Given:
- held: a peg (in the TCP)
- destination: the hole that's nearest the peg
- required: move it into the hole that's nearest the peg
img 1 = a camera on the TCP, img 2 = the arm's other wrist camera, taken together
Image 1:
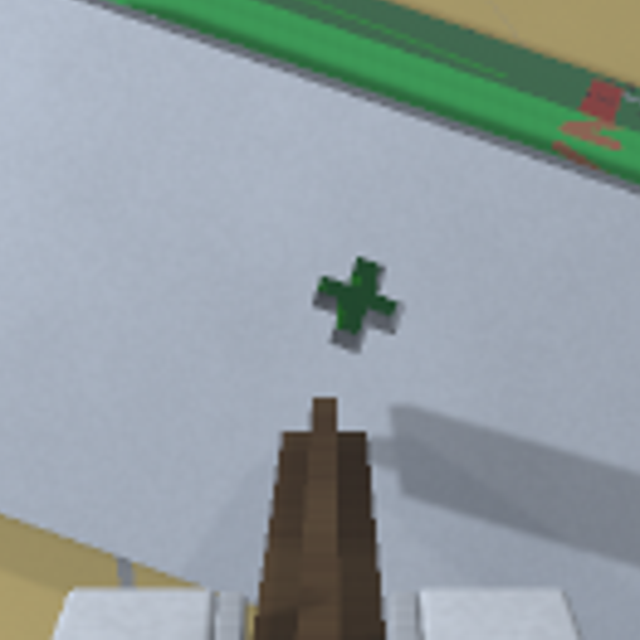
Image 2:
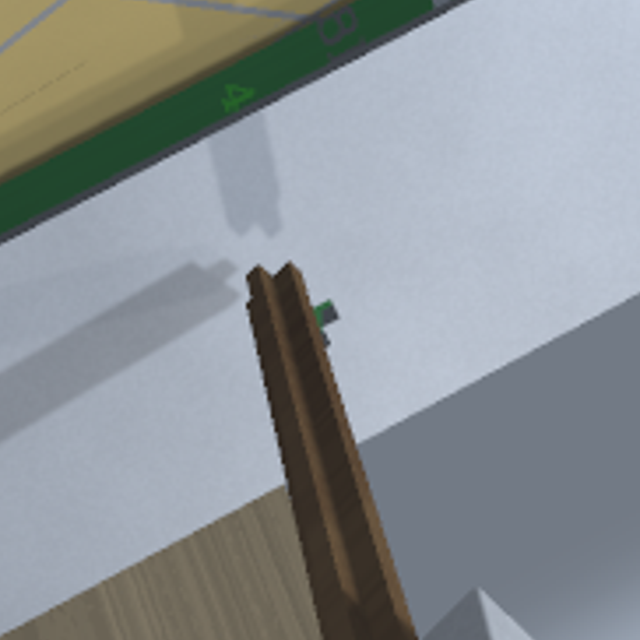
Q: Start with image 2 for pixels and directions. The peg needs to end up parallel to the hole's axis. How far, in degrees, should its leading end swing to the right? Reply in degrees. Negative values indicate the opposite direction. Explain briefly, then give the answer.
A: Leading end at (272, 285)
50 mm back along its center line: (351, 573)
If it were straight, that would be at (274, 516)
The difference has a component of 74.2 px to the right
At about 11.78 px/mm, that's 74.2 / 11.78 = 6.3 mm
Its rear end leans asin(6.3 / 50) = 7° that way, so its leading end points to the left
Final answer: 7

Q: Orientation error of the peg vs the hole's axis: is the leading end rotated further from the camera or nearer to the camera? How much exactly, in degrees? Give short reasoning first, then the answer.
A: Leading end at (272, 285)
50 mm back along its center line: (351, 573)
If it were straight, that would be at (274, 516)
The difference has a component of 69.5 px further from the camera
At about 11.11 px/mm, that's 69.5 / 11.11 = 6.3 mm
Its rear end leans asin(6.3 / 50) = 7° that way, so its leading end points nearer to the camera
Final answer: nearer, 7°

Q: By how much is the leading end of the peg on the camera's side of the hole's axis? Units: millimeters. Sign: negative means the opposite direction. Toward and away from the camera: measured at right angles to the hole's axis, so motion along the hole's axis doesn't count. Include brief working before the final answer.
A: Image 2: leading end at (272, 285), hole at (307, 323)
Image 1: leading end at (324, 442), hole at (358, 305)
Let g be the gap along the axis, d the offset away from image 2's camera, and s the offset to the right in image 2
s ≈ -4.0 mm
In image 2 it looks -4.8 mm out along the axis: 0.4 g + 0.92 d + 0.03 s = -4.8
In image 1 it looks 10.9 mm out along the axis: 0.28 g - 0.65 d - 0.7 s = 10.9
Solving: g = 8.5 mm, d = -8.8 mm
Final answer: 8.8

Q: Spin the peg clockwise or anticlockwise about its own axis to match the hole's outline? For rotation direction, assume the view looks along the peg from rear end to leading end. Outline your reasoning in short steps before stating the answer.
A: Across its leading end, its midline runs from (254, 304) to (291, 266)
Matched to the hole, that would run from (249, 298) to (296, 272)
So it's rolled about 19° anticlockwise
Final answer: clockwise
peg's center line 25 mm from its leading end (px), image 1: (323, 505)
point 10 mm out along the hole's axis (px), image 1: (360, 340)
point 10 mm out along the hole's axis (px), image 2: (309, 358)
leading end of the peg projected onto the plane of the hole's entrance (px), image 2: (272, 259)
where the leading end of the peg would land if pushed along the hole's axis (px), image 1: (324, 408)
